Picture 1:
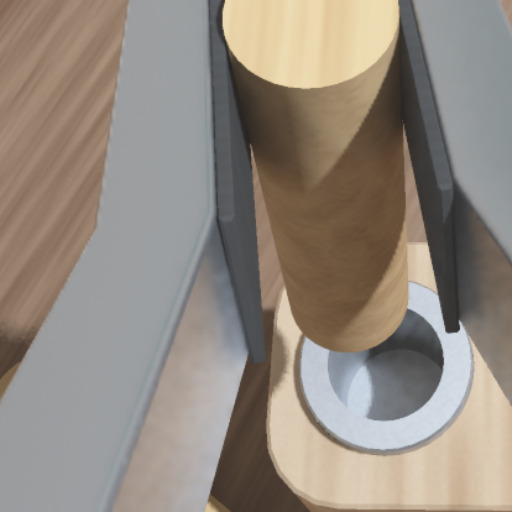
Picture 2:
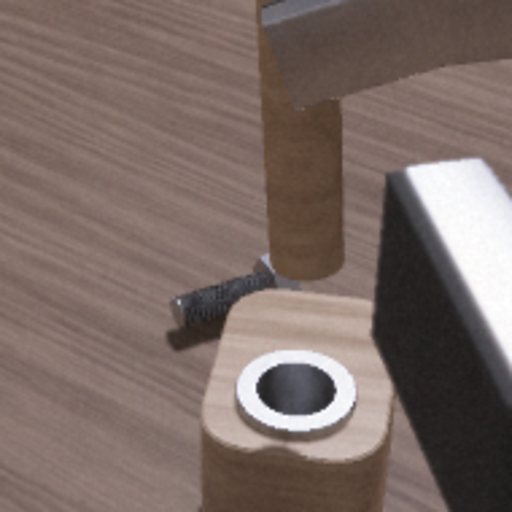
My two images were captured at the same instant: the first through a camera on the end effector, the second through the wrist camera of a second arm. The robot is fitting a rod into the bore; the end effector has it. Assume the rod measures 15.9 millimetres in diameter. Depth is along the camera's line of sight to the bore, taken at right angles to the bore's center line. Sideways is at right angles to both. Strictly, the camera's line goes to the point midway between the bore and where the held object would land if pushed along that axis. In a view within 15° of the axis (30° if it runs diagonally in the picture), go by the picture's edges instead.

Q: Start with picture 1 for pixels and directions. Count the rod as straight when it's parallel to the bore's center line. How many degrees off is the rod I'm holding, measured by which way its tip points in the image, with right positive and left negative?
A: -5°
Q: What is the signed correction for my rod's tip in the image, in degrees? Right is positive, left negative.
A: 5°
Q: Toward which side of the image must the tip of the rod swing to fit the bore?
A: Right
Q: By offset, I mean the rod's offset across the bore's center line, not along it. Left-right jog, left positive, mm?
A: -1.6 mm
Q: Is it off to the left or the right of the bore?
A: left
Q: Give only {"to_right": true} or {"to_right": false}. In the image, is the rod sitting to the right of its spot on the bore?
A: {"to_right": false}
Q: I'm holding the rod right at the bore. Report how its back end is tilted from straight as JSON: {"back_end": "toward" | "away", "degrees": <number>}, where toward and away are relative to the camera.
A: {"back_end": "away", "degrees": 3}
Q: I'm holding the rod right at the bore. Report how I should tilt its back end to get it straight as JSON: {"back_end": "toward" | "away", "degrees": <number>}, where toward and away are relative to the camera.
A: {"back_end": "toward", "degrees": 3}
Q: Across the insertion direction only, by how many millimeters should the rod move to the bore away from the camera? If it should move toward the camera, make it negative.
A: +0.9 mm
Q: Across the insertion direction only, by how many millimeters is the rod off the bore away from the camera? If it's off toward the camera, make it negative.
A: -0.9 mm
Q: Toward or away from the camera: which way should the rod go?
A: Away from the camera
